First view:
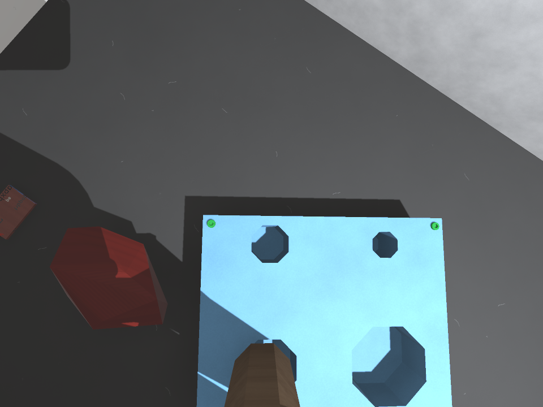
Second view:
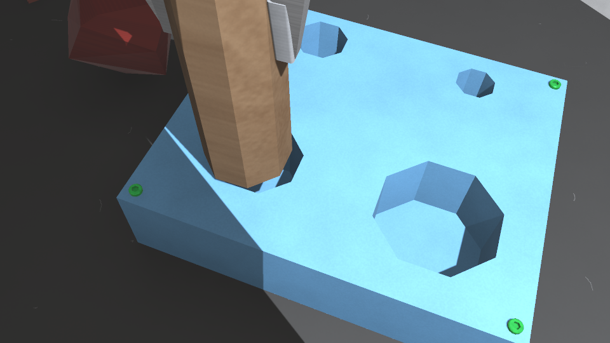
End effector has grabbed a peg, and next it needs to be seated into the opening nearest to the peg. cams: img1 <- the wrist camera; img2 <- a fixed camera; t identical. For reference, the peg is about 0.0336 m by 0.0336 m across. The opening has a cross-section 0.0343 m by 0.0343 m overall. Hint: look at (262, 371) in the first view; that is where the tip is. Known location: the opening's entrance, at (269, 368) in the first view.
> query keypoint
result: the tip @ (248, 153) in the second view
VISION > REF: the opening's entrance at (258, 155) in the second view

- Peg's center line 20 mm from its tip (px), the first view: (262, 387)
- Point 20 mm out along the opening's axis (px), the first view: (271, 384)
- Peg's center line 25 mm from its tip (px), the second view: (242, 113)
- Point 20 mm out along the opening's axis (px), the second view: (256, 125)
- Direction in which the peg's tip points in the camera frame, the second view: [0.01, 0.58, 0.81]
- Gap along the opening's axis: 0.8 mm
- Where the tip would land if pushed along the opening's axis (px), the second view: (248, 154)
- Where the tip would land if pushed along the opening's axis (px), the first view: (262, 370)
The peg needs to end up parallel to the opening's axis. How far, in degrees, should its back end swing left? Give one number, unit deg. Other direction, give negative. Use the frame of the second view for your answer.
-2
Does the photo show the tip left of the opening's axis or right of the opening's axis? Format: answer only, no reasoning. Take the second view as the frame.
Left
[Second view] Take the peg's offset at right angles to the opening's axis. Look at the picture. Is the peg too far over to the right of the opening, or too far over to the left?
left
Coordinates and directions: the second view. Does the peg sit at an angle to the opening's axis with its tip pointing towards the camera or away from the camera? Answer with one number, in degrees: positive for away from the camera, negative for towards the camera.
-1
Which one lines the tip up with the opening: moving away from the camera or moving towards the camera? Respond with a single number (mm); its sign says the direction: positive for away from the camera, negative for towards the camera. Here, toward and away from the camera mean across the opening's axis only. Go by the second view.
-1.0
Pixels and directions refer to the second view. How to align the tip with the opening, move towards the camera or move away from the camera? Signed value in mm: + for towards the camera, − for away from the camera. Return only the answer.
+1.0
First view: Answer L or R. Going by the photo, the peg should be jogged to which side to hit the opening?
R
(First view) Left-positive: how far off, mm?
4.3 mm
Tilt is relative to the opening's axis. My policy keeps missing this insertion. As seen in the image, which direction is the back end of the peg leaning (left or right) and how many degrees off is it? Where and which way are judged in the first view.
Left, 2 degrees
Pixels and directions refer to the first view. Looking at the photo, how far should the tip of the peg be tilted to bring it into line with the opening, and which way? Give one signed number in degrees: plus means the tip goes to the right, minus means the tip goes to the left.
-2°
